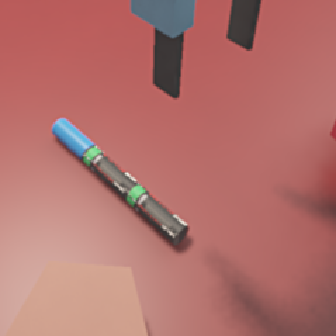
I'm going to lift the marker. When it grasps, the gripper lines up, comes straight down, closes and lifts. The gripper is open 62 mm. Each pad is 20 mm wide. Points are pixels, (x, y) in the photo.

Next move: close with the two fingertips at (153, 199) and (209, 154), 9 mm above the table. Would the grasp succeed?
No
